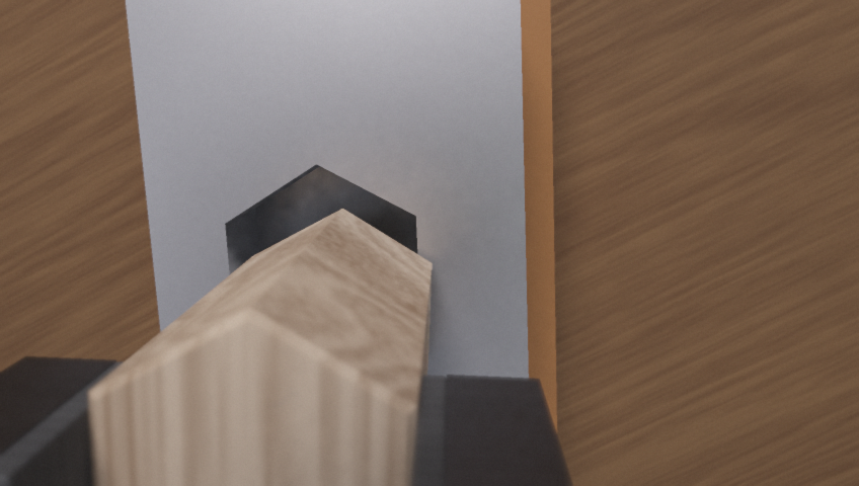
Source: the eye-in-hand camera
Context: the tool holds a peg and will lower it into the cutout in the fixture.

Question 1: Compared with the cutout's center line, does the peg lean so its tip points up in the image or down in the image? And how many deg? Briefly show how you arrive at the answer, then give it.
Tip at (342, 308)
30 mm back along its center line: (298, 394)
If it were straight, that would be at (300, 387)
The difference has a component of 6.9 px down in the image
At about 9.82 px/mm, that's 6.9 / 9.82 = 0.7 mm
Its rear end leans asin(0.7 / 30) = 1° that way, so its tip points up in the image
Answer: Up, 1°
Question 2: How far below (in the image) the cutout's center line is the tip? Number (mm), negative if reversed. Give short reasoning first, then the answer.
Tip at (342, 308), cutout at (323, 273)
Gap along the axis ≈ 0.5 mm
Pushed straight in, it lands at (342, 307)
Its miss has a component of 33.3 px down in the image
Scale that way ≈ 7.14 px/mm
Offset = 33.3 / 7.14 = 4.7 mm
Answer: 4.7
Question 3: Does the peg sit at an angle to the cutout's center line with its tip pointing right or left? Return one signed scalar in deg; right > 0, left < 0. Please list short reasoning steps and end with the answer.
Tip at (342, 308)
30 mm back along its center line: (298, 394)
If it were straight, that would be at (300, 387)
The difference has a component of 2.0 px left
At about 10.27 px/mm, that's 2.0 / 10.27 = 0.2 mm
Its rear end leans asin(0.2 / 30) = 0° that way
Answer: 0
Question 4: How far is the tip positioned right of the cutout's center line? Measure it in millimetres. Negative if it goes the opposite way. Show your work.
Tip at (342, 308), cutout at (323, 273)
Gap along the axis ≈ 0.5 mm
Pushed straight in, it lands at (342, 307)
Its miss has a component of 18.1 px right
Scale that way ≈ 7.31 px/mm
Offset = 18.1 / 7.31 = 2.5 mm
Answer: 2.5
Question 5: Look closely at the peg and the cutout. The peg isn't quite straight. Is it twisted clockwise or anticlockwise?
clockwise
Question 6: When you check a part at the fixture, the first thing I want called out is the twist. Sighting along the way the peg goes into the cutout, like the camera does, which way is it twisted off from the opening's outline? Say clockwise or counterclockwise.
clockwise
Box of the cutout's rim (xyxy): [226, 170, 420, 372]
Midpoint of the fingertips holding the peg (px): (281, 446)
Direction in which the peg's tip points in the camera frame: [0.03, -0.19, 0.98]
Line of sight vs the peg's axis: 18°
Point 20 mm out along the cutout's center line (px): (294, 312)
